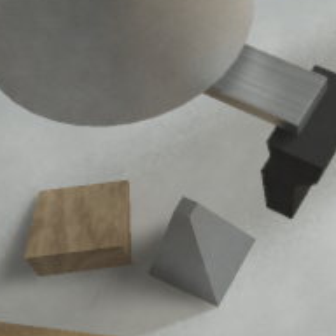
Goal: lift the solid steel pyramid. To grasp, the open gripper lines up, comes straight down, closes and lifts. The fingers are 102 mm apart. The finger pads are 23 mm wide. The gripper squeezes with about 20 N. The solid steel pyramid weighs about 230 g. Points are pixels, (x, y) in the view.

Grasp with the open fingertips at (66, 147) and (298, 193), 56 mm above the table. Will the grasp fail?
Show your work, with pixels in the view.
Way in: clear.
Between the pads: nothing. They close 4 mm short of it.
Answer: Yes.
